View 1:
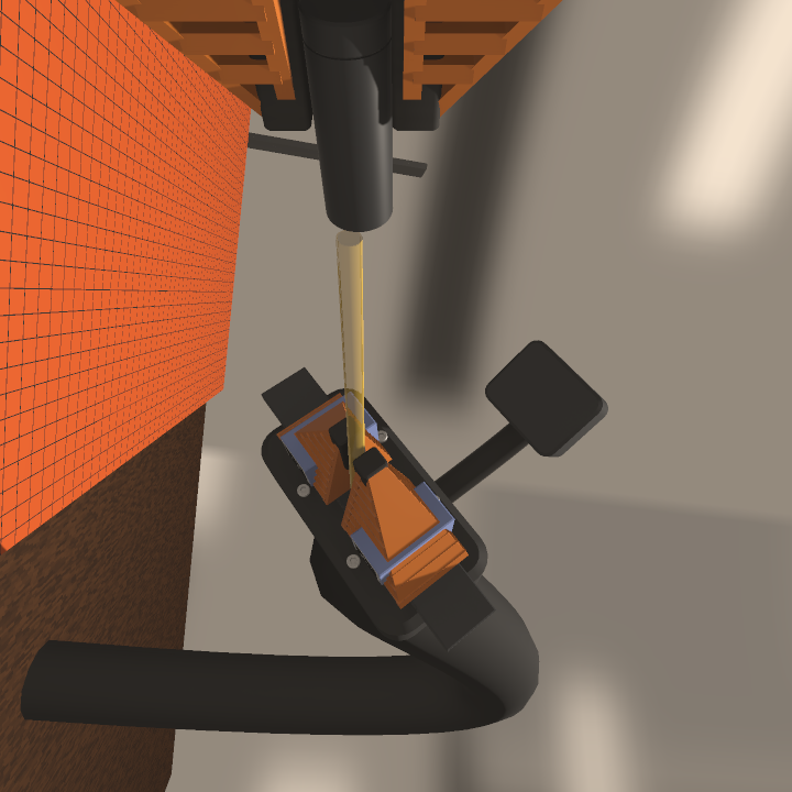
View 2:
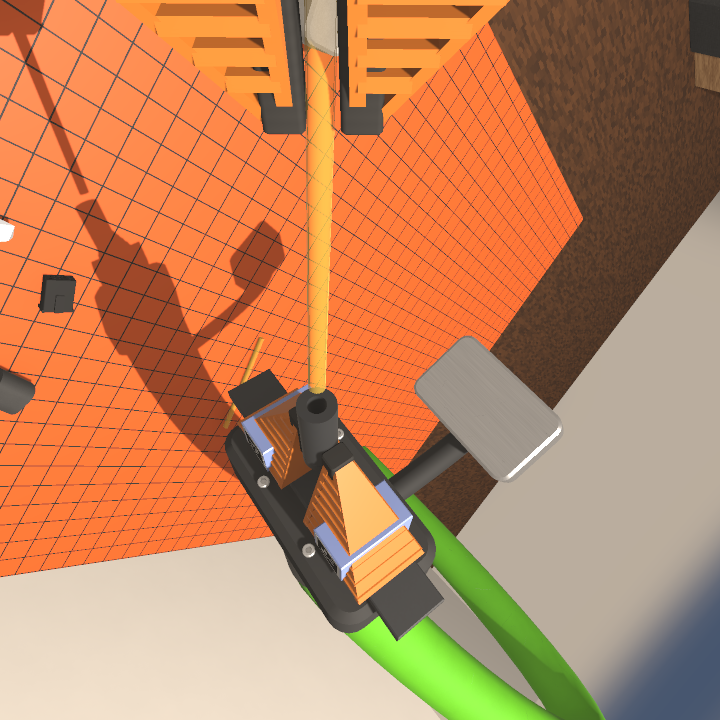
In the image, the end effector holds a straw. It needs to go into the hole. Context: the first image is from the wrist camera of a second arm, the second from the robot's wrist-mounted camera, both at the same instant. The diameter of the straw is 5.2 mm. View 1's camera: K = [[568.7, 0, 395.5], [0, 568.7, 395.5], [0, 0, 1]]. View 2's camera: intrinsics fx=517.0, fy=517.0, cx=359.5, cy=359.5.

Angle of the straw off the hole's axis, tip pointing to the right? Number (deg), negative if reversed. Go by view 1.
3
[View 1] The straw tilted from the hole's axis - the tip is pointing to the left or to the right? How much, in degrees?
3° right
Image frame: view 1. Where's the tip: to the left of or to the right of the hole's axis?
left
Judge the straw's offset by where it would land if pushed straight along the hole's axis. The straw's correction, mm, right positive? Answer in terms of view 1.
2.5 mm
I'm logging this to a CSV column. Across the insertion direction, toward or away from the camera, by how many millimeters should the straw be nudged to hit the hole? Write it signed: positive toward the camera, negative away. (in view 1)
-1.6
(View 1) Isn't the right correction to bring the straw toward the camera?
No
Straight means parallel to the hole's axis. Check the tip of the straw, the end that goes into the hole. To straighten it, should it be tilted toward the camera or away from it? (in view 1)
Toward the camera
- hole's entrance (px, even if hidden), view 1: (359, 208)
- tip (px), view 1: (349, 237)
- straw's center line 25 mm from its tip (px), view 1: (352, 324)
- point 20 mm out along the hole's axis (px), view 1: (364, 280)
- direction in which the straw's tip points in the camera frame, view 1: [0.04, -0.58, -0.82]
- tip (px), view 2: (316, 386)
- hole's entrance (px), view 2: (316, 404)
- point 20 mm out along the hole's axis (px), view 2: (313, 367)
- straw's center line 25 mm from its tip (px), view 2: (317, 329)
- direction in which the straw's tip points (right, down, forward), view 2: [-0.07, 0.63, 0.77]
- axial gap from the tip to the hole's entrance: 5.7 mm
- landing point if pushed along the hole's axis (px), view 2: (317, 396)
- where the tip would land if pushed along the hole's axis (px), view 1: (346, 214)
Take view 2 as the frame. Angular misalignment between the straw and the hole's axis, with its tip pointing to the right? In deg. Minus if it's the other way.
-3
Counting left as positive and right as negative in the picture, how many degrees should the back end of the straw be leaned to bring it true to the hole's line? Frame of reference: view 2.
3°
